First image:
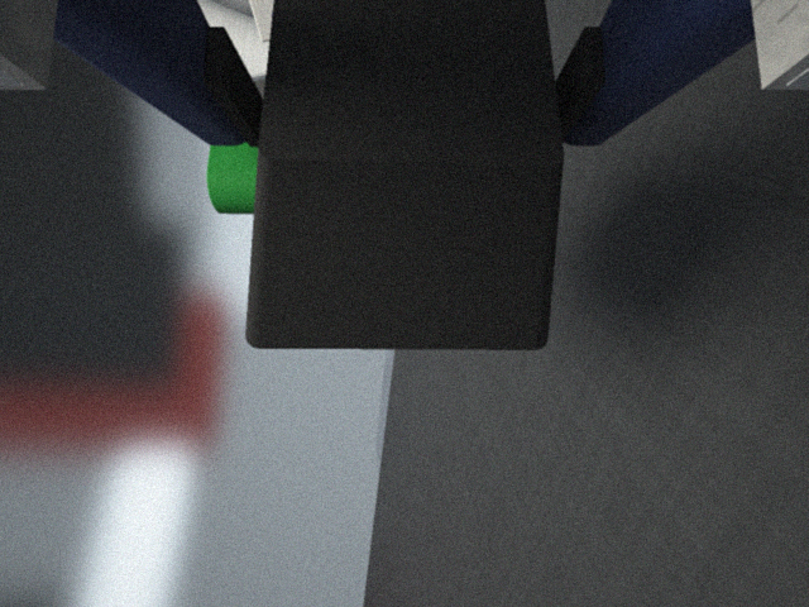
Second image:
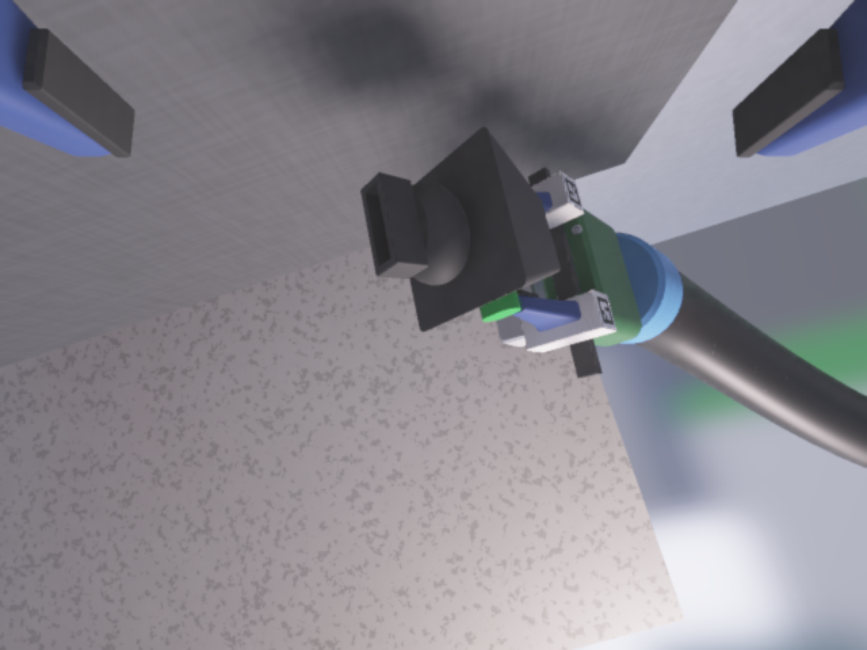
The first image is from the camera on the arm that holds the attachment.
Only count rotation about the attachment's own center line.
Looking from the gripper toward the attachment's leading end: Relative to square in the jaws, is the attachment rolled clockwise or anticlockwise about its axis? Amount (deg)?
0°
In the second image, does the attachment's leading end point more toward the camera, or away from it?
Toward
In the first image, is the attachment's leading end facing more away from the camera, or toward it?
Away
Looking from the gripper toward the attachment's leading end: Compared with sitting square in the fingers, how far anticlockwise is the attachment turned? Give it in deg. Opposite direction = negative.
0
